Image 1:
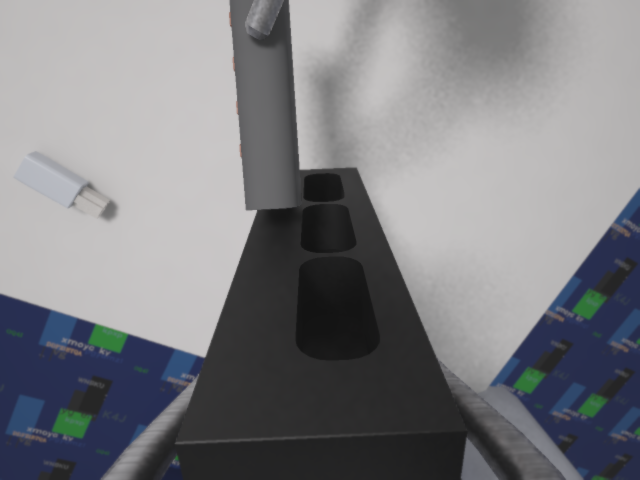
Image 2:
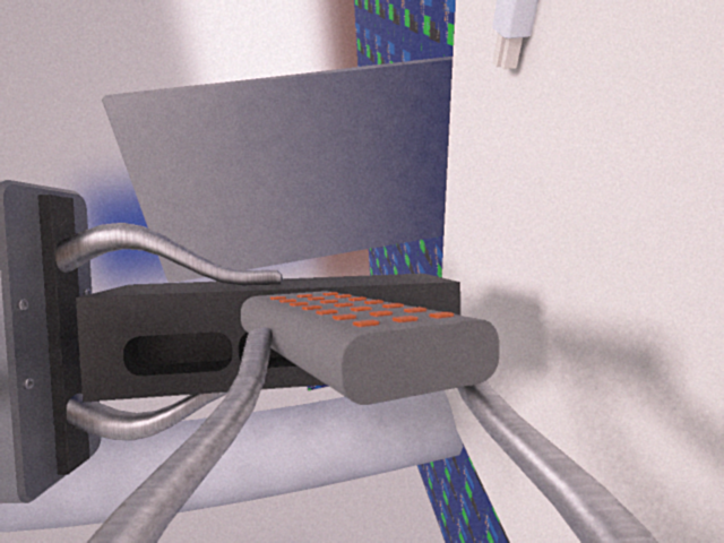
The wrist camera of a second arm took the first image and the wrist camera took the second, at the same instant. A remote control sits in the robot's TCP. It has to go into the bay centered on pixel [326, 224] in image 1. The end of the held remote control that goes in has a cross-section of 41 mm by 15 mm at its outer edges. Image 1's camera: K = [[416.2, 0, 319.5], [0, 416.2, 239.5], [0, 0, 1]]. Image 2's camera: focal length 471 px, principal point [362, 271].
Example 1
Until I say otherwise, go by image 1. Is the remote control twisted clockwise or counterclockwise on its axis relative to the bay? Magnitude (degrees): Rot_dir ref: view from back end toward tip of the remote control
0°
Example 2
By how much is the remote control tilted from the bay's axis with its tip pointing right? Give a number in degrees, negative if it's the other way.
0
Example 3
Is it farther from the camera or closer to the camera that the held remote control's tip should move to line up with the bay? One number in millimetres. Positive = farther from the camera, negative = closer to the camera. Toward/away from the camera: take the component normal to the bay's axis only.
-2.0
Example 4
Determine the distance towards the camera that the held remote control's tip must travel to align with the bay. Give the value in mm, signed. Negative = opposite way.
2.0
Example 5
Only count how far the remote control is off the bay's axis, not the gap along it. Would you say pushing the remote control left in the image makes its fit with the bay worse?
Yes
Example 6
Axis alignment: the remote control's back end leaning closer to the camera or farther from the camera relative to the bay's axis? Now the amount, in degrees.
18° farther
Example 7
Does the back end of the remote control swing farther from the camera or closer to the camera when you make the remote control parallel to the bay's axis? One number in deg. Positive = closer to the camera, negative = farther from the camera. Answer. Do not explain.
18
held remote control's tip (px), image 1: [276, 207]
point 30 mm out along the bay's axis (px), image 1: [323, 130]
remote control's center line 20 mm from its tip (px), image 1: [272, 143]
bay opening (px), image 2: [290, 347]
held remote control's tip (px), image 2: [292, 312]
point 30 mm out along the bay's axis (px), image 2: [289, 365]
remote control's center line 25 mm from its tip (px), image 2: [313, 319]
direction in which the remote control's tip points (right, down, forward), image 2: [-0.44, -0.03, 0.90]
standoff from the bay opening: 6.3 mm
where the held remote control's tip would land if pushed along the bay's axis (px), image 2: [292, 309]
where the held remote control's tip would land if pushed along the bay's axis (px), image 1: [278, 225]
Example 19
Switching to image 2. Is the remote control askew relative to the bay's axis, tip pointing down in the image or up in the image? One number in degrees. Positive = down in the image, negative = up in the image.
1
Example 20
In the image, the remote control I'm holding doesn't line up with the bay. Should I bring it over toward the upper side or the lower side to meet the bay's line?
lower
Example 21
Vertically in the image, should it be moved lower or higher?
Lower
